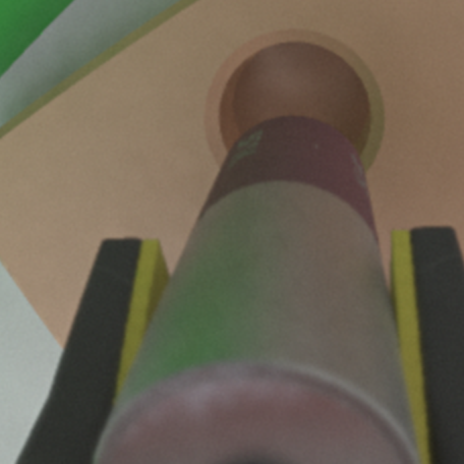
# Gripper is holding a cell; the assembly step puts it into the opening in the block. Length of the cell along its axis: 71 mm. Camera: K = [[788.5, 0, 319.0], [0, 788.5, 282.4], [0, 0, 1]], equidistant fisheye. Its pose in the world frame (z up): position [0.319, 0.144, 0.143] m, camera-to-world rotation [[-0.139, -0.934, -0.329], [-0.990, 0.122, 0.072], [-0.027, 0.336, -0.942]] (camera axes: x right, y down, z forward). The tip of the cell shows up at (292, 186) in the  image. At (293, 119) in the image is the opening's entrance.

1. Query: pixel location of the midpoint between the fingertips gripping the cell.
(280, 280)
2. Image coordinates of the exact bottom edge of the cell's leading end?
(293, 255)
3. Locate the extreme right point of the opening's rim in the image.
(371, 120)
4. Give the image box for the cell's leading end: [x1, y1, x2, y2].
[220, 115, 365, 254]
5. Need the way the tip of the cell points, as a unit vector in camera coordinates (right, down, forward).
[0.00, -0.40, 0.92]
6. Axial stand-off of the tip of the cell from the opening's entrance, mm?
Can't tell exactly from nearly end-on: about 3 to 16 mm. A side view would settle it.
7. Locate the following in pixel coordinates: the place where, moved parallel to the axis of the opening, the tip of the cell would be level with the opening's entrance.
(296, 173)
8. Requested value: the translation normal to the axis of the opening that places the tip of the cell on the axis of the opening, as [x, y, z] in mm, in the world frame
[8.4, -0.9, 0.0]
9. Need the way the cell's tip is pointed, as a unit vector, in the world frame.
[0.07, 0.02, -1.00]
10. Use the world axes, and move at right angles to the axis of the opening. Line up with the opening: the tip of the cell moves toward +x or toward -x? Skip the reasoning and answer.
+x
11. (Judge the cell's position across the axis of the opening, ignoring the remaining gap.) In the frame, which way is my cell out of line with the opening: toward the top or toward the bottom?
bottom
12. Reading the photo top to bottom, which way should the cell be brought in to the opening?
Toward the top
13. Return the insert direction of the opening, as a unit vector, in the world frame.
[0.00, 0.00, -1.00]
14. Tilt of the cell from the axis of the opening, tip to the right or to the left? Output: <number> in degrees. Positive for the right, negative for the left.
-1
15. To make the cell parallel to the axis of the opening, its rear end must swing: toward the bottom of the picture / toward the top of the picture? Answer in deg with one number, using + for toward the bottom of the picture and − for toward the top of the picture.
-4
